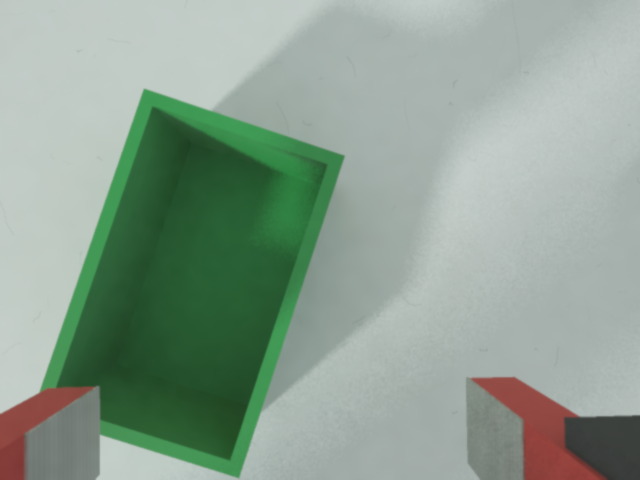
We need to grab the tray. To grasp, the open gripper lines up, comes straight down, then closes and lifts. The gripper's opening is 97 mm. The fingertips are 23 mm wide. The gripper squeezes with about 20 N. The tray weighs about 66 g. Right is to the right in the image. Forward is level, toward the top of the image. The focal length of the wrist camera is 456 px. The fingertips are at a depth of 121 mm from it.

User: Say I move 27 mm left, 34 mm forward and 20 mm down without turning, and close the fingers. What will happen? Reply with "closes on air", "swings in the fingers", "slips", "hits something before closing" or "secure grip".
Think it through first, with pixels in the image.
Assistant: Open fingertips: [42, 292] and [358, 287]
Their height above the table: 39 mm
Way in: clear.
The fingers overlap it by 10 mm from their tips.
Width at the pads: 71 mm
Once gripped, the pads press on it about 15° from head-on.
Weight: about 66 g
Center of mass: [211, 276], 4 mm horizontally from the middle of where it's gripped
The pads can hold that.
Answer: secure grip

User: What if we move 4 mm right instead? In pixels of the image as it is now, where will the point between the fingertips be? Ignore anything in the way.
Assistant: [300, 424]

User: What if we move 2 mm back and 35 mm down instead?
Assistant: [289, 391]

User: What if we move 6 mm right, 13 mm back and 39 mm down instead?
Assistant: [306, 418]

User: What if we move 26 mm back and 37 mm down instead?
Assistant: [290, 459]
